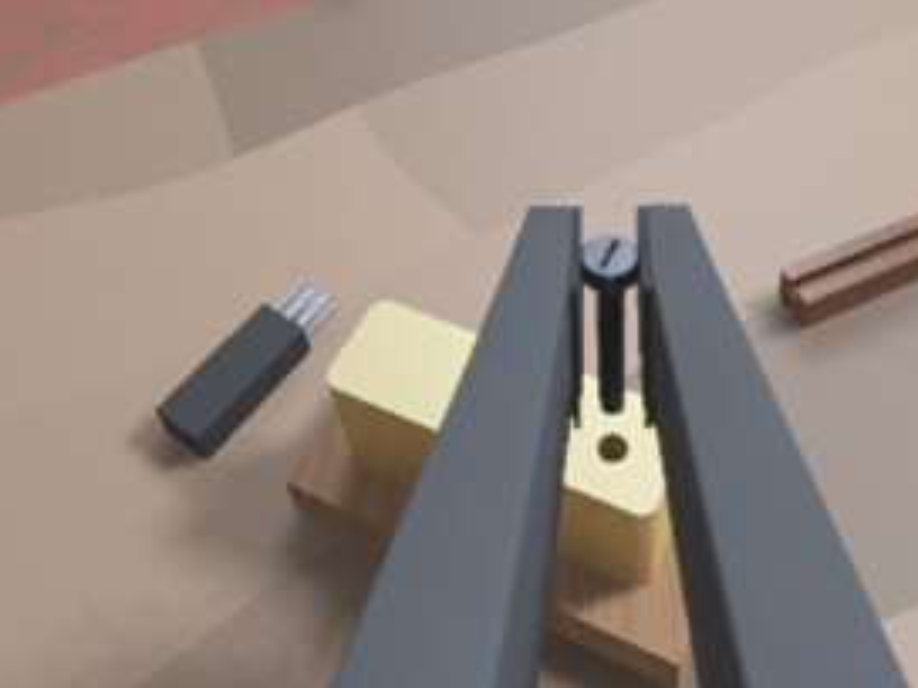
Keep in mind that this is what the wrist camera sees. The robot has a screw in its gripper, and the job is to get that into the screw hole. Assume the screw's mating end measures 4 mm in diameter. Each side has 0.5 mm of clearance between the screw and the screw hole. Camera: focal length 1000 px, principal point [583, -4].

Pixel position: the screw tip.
[612, 405]
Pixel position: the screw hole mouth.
[612, 448]
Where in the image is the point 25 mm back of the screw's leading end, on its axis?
[609, 277]
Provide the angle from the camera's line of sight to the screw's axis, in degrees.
37.1°
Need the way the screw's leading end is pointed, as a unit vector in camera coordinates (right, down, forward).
[0.03, 0.86, 0.51]
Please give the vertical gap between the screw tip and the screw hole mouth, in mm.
15 mm
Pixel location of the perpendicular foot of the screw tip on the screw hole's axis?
[611, 392]
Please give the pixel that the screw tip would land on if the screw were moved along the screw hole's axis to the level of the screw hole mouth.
[613, 460]
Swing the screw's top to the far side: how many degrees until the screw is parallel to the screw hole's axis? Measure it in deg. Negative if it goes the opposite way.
-6.8
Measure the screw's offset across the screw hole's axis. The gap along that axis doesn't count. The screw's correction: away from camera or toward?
Away from the camera.
